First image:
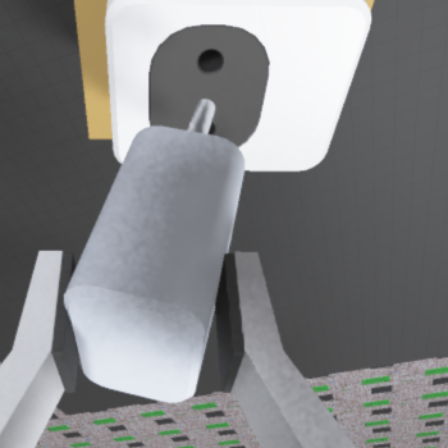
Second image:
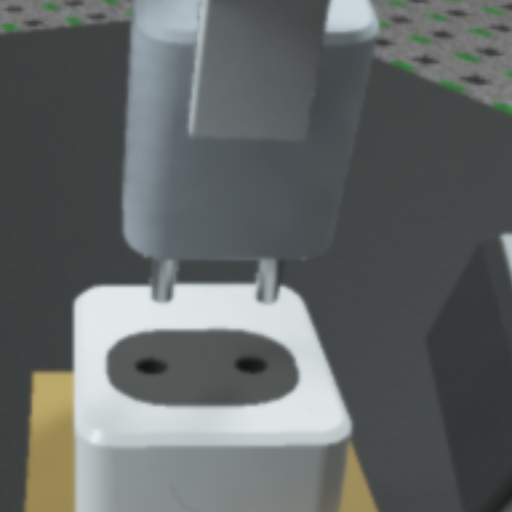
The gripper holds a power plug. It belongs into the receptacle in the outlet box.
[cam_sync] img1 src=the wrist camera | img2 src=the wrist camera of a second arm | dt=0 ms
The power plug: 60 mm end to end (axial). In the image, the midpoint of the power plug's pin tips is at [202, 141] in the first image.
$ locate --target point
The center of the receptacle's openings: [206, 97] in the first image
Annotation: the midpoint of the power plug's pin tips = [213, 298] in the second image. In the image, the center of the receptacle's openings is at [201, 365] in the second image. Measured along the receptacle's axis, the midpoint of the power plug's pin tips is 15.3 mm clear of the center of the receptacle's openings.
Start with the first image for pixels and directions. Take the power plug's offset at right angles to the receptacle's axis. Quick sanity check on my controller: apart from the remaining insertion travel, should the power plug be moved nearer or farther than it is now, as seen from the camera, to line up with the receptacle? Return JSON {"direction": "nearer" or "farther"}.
{"direction": "nearer"}

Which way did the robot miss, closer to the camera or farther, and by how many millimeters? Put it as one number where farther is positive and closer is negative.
+1.1 mm

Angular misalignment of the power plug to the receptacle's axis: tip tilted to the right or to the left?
Right

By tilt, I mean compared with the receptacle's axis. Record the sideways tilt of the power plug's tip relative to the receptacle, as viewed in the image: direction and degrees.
Right, 15°
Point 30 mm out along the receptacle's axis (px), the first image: [215, 178]
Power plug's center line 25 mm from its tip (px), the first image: [178, 216]
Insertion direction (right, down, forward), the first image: [-0.01, -0.81, 0.58]
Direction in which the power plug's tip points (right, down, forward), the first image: [0.25, -0.80, 0.55]
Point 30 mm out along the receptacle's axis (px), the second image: [208, 220]
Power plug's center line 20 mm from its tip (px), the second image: [225, 211]
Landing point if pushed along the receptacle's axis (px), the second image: [209, 370]
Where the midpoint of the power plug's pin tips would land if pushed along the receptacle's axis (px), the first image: [199, 102]
